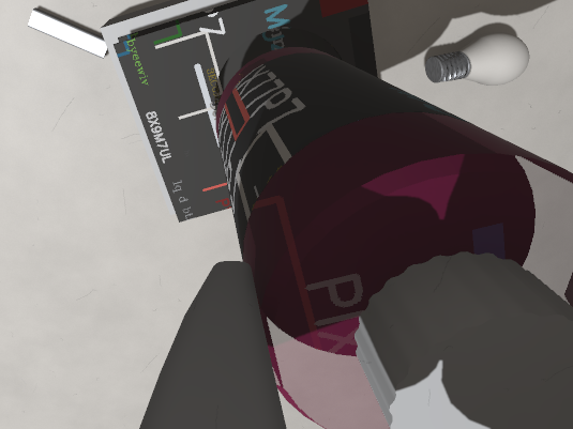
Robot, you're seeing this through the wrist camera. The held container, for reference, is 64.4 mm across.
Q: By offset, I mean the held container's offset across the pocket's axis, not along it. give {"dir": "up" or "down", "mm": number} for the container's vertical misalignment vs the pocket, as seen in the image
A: {"dir": "down", "mm": 2.2}
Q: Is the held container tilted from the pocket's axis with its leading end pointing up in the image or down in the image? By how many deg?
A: 2° down
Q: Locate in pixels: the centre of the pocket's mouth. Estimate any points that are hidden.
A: [281, 96]
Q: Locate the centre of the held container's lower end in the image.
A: [288, 119]
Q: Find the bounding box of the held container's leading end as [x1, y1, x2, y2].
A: [220, 51, 357, 180]
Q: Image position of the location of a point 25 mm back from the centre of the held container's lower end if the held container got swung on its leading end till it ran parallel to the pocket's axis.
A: [308, 144]
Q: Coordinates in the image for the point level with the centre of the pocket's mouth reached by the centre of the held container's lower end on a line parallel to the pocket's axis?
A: [273, 100]
